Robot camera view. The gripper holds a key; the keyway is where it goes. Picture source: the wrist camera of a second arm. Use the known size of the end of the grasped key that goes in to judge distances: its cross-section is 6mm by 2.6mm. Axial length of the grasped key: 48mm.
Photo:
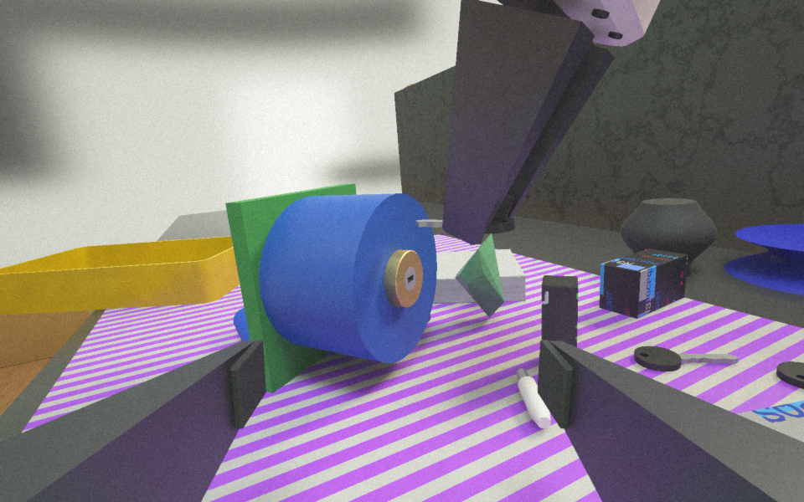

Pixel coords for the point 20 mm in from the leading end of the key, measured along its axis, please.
[453, 224]

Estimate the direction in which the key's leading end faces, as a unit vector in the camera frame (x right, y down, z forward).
[-0.83, -0.06, 0.56]

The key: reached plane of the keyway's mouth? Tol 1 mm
no

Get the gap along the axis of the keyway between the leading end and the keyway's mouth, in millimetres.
6

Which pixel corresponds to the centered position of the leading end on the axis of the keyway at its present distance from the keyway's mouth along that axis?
[421, 279]

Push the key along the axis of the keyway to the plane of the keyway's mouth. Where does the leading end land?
[405, 223]

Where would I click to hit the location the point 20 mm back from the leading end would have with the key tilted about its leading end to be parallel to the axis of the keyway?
[454, 223]

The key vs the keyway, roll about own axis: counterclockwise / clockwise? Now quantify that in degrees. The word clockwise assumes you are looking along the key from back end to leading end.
Can't tell exactly from this view: somewhere between 23.0 deg clockwise and 15.0 deg counterclockwise. I'd look again from closer, or from another side.

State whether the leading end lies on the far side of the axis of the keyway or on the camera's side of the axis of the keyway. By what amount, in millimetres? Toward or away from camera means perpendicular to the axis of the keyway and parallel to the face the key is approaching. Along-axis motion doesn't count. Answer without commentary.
9 mm to the camera's side

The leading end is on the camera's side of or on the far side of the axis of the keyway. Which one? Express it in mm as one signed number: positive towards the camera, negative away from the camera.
9

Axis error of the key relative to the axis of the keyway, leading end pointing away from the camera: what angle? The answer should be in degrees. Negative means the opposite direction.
4.6

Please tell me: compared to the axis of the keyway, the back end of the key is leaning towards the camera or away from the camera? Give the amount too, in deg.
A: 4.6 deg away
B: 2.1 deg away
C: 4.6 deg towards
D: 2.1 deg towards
C

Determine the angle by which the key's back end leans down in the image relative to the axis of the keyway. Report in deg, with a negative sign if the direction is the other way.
1.1

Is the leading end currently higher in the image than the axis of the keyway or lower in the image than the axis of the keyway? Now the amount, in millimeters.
28 mm higher

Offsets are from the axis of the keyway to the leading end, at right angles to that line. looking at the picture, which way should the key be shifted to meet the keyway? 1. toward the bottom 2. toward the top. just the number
1
